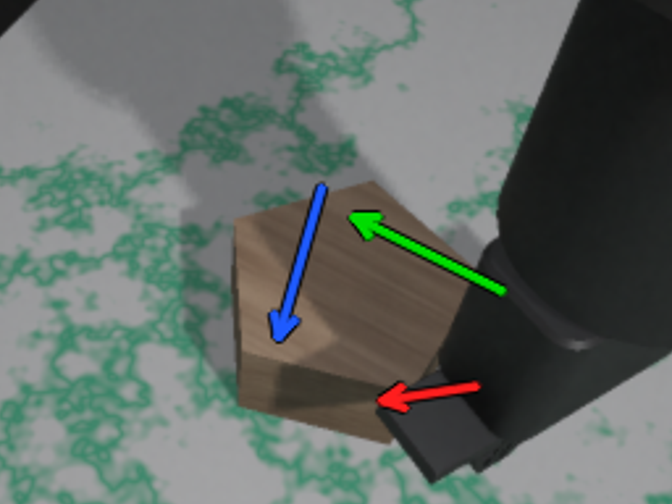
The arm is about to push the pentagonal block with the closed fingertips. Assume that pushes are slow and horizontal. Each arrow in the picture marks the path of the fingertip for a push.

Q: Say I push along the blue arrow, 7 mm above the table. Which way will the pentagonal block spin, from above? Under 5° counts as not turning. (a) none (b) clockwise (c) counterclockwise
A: c
